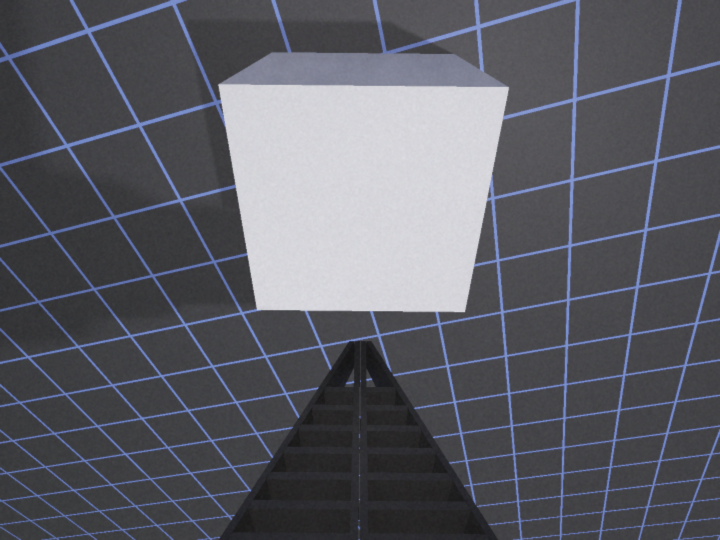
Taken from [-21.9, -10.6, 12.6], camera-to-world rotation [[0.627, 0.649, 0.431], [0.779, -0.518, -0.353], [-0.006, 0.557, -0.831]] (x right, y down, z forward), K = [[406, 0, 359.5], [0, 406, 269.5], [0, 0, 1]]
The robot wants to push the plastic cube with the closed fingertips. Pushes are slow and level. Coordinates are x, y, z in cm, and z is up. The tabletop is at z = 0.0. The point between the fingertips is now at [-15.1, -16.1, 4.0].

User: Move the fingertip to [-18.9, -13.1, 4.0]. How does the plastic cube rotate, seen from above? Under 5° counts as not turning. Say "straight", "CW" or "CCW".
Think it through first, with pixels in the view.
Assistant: The push goes from [360, 354] to [359, 203].
In the view, it goes mostly up.
The center of mass is at [362, 173]. Projected to the push's height, it's at [362, 197].
The push's line passes through the center of mass.
Pushing up, through the center of mass, slides it with almost no turn.
Answer: straight
